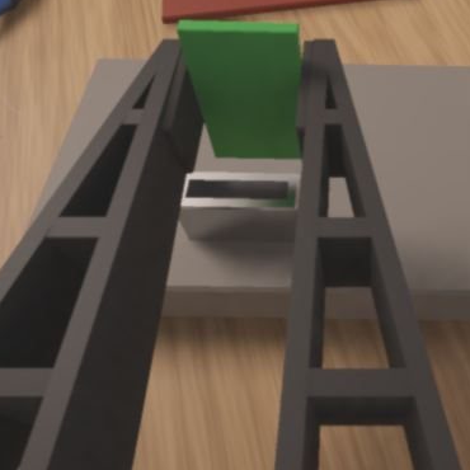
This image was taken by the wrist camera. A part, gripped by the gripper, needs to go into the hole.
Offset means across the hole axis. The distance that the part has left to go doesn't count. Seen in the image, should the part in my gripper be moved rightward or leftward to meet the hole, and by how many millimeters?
Leftward, 7 mm
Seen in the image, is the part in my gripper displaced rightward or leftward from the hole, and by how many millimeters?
Rightward, 7 mm
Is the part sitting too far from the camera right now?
Yes
